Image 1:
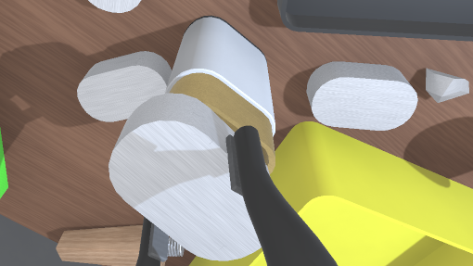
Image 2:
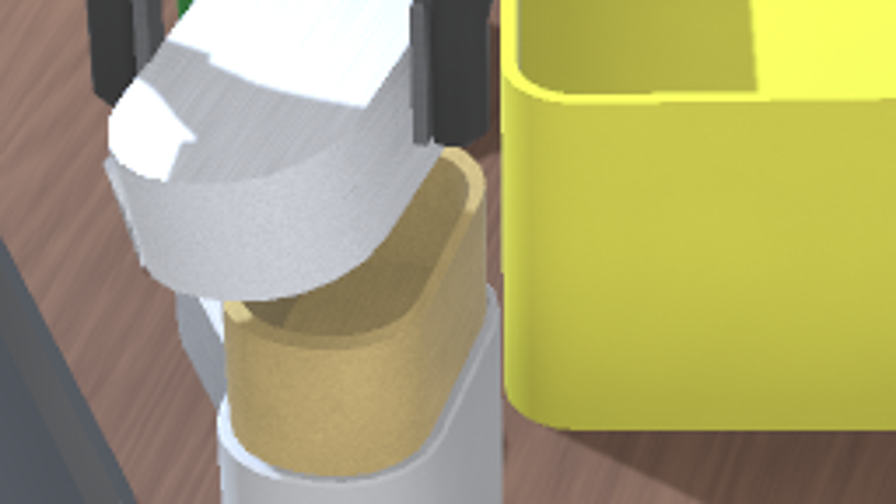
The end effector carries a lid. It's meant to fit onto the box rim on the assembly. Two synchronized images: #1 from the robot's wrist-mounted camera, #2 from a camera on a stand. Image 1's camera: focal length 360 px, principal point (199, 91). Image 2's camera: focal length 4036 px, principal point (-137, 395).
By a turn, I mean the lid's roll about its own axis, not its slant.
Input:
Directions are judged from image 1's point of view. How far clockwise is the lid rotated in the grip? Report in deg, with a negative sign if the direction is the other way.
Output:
7
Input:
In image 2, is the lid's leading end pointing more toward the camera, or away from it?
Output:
away
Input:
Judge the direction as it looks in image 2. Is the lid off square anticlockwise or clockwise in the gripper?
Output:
clockwise
